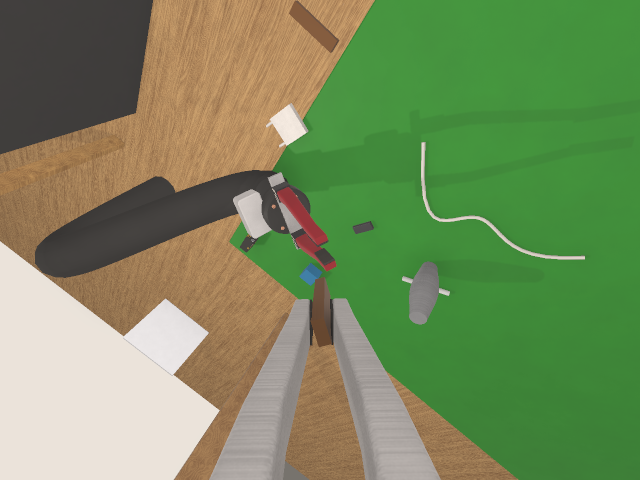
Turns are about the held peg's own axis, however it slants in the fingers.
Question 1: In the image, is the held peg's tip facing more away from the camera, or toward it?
away
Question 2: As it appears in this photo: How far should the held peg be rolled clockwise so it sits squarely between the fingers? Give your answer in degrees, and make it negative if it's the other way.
15
